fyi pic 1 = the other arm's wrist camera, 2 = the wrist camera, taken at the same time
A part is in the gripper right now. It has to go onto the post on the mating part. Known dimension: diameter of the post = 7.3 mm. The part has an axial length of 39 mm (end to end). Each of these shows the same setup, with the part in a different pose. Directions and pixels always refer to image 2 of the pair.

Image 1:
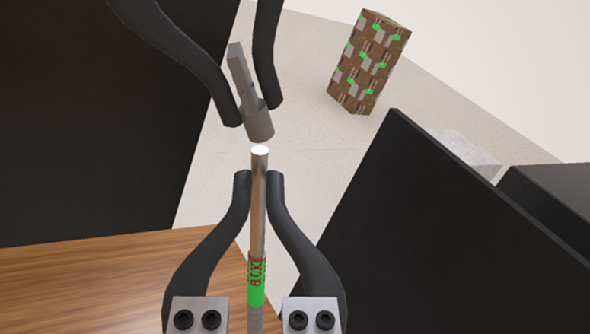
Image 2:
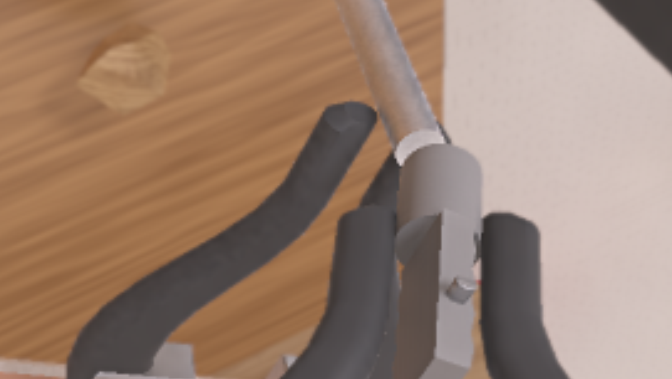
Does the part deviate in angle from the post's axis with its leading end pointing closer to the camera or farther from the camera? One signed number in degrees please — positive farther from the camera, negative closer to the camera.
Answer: +7
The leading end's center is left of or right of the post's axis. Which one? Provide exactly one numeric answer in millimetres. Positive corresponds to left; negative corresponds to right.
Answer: -1.4
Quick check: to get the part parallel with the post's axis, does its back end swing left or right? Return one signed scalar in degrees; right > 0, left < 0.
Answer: +17
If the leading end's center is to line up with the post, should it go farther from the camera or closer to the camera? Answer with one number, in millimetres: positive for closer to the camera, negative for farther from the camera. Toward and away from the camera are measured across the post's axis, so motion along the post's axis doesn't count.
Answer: -0.5

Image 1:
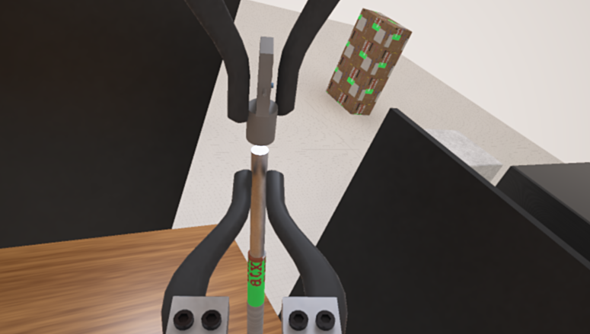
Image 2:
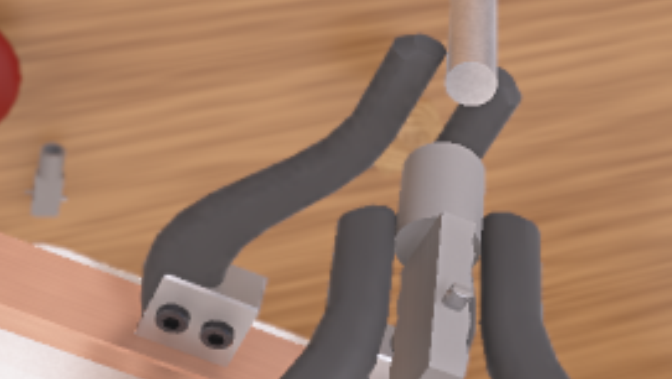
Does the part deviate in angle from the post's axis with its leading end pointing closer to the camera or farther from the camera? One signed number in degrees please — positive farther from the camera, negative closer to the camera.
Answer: -8
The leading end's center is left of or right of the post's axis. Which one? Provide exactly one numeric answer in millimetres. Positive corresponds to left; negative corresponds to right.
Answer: +3.3
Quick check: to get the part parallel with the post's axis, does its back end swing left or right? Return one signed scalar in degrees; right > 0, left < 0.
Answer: +1
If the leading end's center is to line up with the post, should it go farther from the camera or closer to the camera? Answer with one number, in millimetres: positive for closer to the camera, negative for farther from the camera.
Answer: +7.5

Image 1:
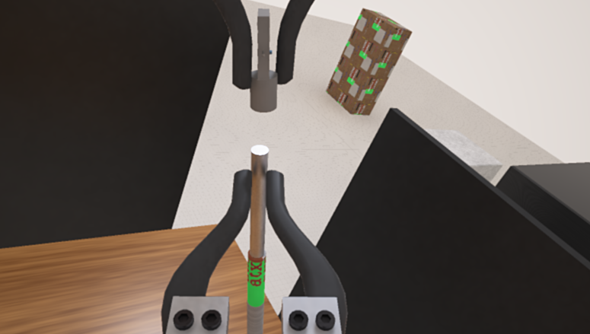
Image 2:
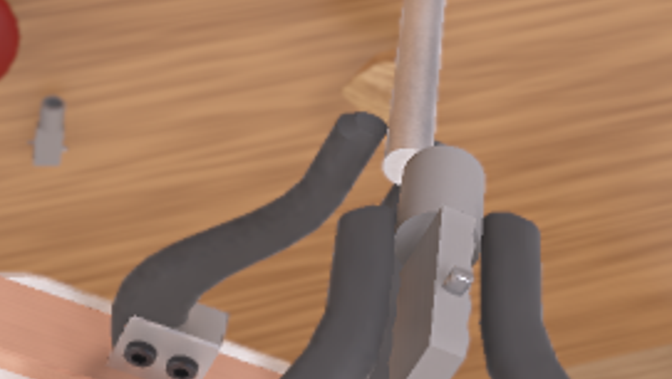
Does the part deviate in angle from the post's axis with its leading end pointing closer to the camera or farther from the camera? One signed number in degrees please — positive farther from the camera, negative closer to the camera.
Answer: +2
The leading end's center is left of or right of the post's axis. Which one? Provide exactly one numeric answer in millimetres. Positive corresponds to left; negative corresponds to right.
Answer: -5.3
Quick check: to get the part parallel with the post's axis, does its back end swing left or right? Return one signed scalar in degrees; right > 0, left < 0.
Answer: +1
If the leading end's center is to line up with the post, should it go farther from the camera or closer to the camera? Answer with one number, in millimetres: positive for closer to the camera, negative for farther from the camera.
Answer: -10.3
